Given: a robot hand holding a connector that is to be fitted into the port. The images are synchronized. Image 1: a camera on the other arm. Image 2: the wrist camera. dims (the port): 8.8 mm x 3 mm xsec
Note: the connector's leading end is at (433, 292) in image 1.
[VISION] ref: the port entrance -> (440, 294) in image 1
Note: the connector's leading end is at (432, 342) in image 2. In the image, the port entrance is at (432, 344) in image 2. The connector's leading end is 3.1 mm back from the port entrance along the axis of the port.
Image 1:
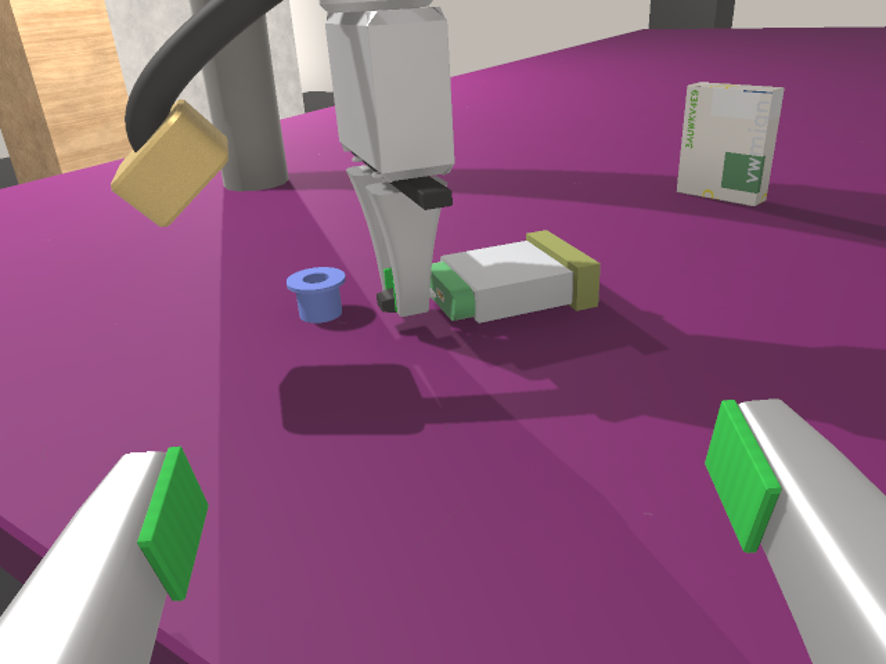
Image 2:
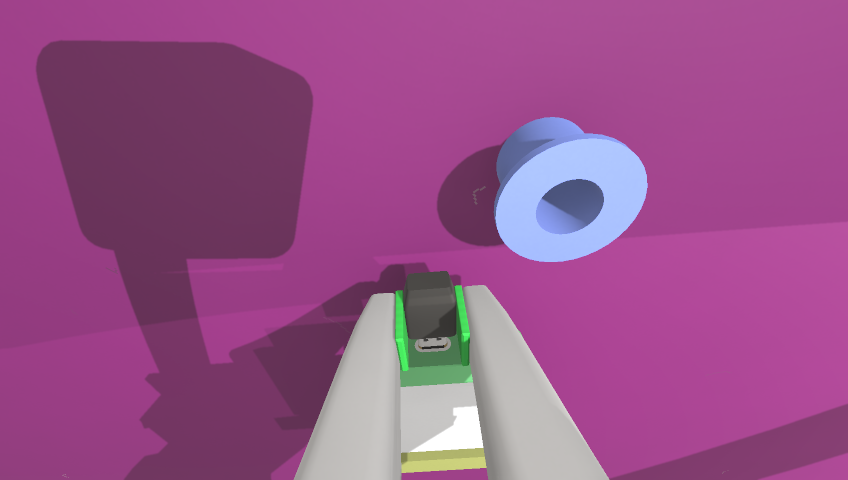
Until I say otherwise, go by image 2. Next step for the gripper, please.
Move the connector 1.6 mm away from the camera. Then guide it straight in.
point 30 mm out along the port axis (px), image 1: (377, 306)
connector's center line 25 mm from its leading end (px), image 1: (380, 302)
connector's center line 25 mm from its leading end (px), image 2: (428, 282)
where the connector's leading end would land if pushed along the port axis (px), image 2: (433, 349)
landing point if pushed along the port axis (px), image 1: (440, 291)
